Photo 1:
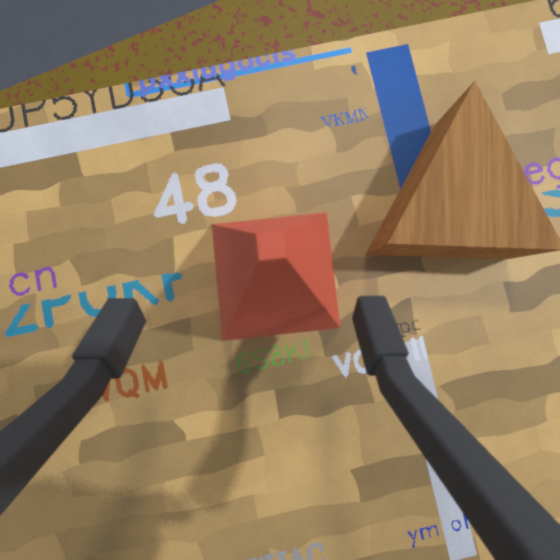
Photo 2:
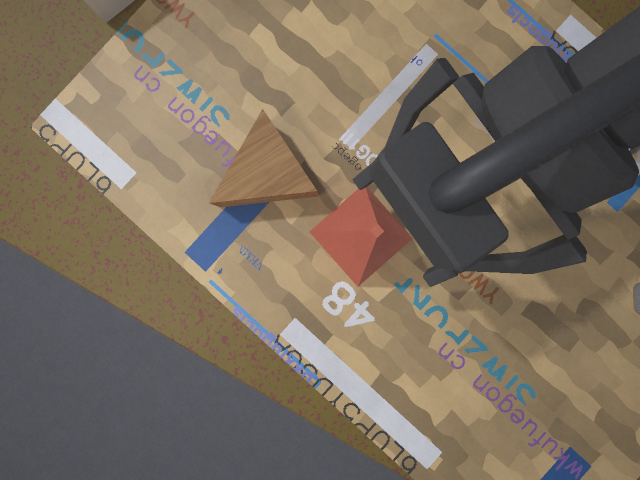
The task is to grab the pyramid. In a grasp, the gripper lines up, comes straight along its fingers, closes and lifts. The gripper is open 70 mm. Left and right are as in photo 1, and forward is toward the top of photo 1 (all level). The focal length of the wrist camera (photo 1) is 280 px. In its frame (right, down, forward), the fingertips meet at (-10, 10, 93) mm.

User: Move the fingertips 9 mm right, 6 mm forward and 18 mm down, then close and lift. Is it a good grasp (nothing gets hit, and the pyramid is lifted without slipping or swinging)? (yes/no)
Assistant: yes

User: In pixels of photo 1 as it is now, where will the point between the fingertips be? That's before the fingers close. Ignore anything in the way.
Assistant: (275, 292)

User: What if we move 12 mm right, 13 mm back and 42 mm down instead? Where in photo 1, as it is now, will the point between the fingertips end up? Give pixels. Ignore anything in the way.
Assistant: (282, 332)

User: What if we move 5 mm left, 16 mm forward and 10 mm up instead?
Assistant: (227, 257)

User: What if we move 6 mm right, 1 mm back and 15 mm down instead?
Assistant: (268, 310)

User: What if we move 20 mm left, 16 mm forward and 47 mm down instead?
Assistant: (217, 273)

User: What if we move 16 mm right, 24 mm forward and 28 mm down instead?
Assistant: (291, 252)

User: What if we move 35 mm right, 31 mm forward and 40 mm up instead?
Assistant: (407, 157)
